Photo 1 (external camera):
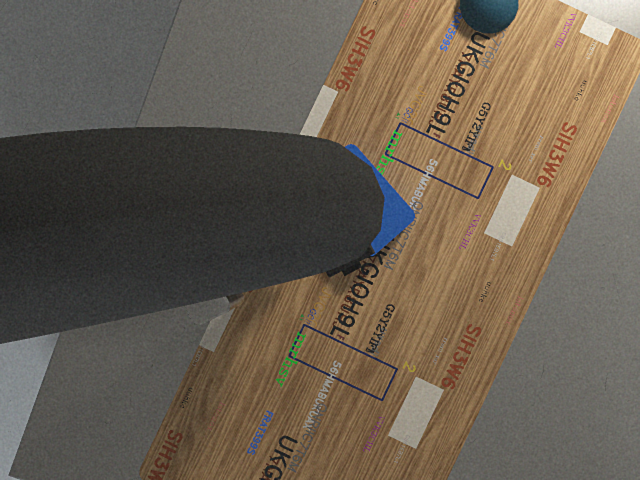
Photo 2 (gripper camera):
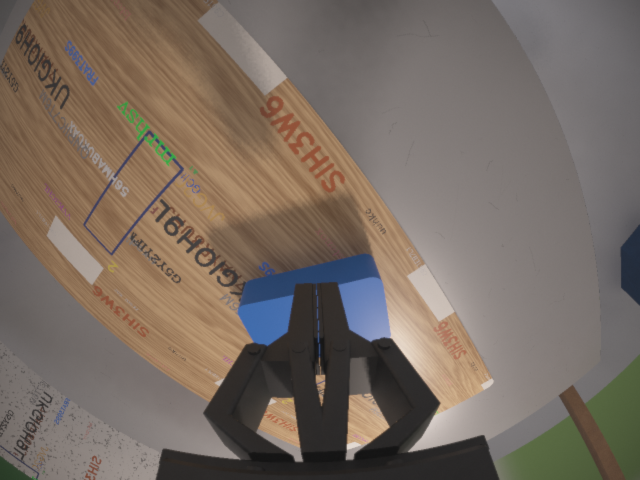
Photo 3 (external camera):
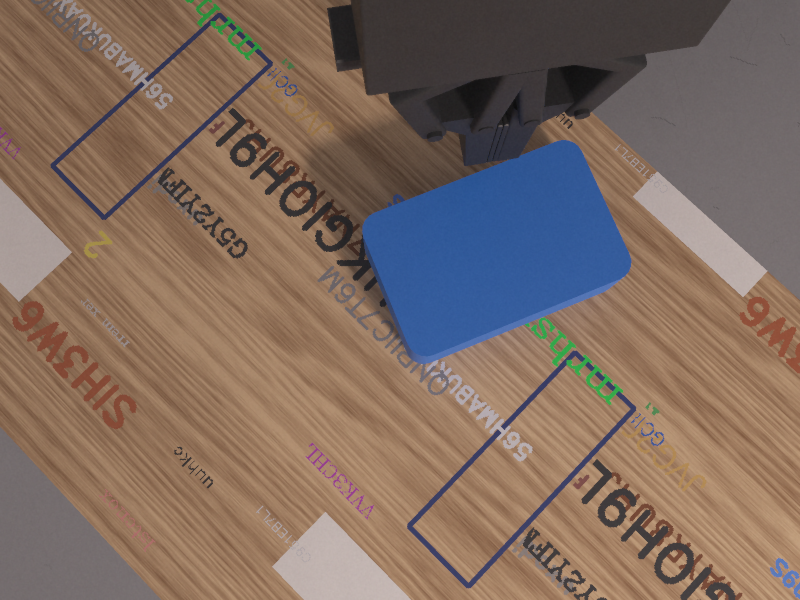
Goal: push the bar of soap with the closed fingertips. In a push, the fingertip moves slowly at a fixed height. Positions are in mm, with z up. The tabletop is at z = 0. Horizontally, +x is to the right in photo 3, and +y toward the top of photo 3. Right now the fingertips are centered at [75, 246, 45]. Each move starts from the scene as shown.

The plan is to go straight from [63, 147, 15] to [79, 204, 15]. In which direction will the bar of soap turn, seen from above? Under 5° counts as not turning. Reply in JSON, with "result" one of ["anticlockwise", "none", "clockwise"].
{"result": "clockwise"}

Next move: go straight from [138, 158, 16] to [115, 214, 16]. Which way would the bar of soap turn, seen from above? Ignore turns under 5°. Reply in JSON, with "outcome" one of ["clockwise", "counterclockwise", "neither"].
{"outcome": "counterclockwise"}

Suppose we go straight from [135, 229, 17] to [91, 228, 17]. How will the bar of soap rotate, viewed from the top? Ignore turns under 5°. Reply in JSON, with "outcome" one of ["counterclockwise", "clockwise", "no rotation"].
{"outcome": "counterclockwise"}

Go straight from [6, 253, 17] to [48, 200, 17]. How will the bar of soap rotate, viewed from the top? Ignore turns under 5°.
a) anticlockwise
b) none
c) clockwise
a

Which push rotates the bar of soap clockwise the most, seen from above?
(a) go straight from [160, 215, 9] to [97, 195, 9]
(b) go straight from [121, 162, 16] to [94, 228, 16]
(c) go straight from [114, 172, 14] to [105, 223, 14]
(a)

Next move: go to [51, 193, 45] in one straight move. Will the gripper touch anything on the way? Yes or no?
No
